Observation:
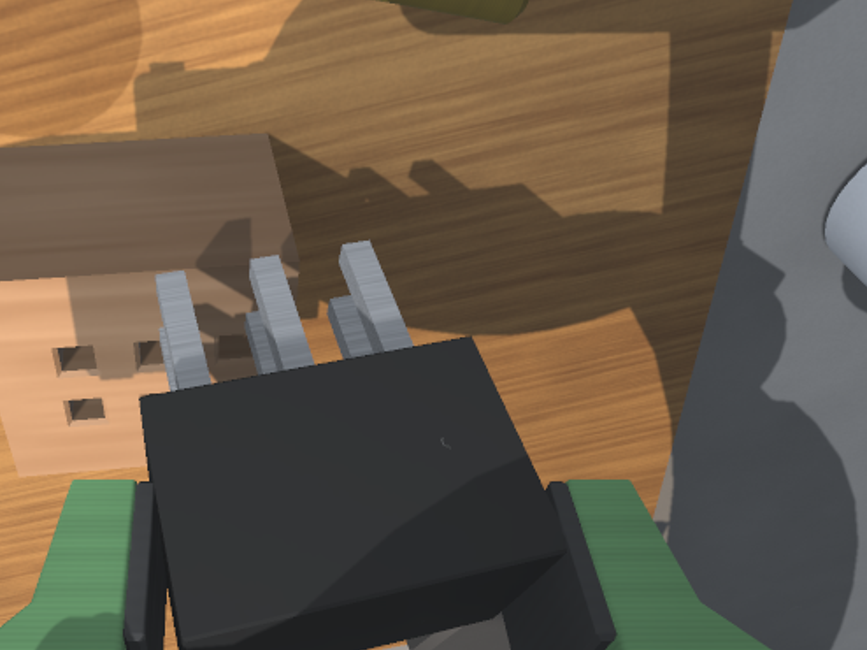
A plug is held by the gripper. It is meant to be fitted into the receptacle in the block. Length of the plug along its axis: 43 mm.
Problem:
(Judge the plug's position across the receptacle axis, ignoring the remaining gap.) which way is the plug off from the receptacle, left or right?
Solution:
right
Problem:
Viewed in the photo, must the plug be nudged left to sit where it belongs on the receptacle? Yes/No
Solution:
Yes
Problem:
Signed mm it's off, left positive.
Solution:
-15.7 mm
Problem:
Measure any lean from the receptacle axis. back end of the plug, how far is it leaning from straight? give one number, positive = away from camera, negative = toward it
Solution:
+12°
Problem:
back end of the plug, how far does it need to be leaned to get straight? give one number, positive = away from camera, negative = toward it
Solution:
-12°
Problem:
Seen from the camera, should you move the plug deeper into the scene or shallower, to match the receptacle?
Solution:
Deeper
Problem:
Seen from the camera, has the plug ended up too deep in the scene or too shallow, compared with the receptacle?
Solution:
Too shallow
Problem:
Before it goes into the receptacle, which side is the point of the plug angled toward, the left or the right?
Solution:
It's angled toward the left.
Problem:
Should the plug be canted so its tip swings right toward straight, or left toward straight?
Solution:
Right
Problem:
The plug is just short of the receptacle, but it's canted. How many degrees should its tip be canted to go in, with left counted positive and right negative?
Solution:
-7°
